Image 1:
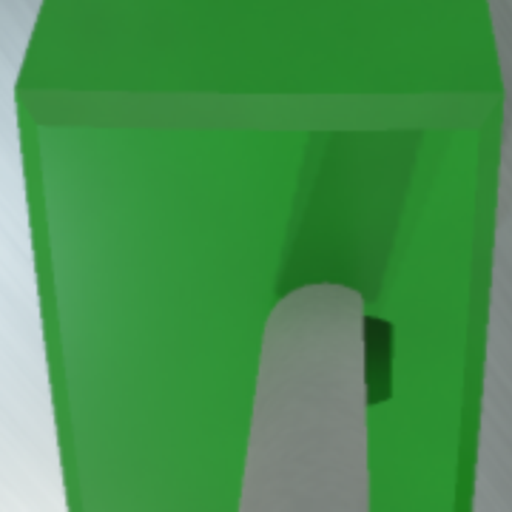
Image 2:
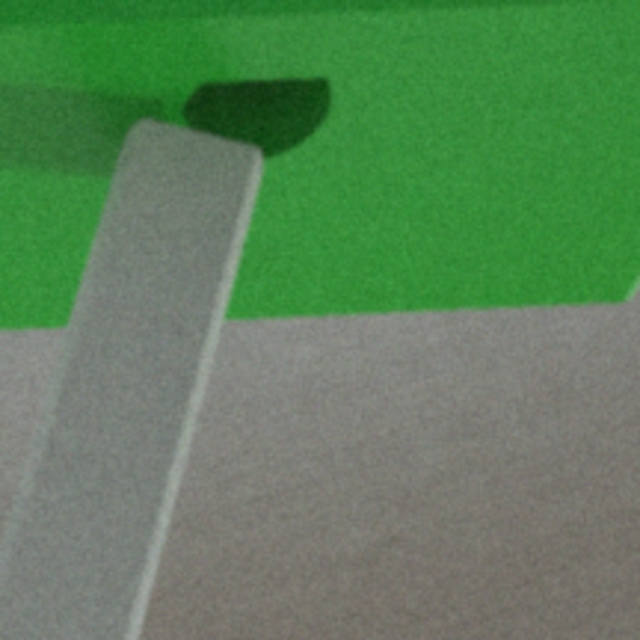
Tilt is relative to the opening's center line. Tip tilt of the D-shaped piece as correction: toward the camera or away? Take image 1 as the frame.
As correction, the tip should be tilted 20.6° toward the camera.
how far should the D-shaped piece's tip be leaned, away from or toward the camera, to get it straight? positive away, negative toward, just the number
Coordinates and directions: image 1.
-20.6°
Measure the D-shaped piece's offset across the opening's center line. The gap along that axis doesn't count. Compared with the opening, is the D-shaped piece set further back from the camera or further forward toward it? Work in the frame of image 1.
Further forward
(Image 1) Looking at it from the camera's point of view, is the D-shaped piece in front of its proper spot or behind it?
front
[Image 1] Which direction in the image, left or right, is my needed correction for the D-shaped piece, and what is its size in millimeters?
Right, 2.0 mm
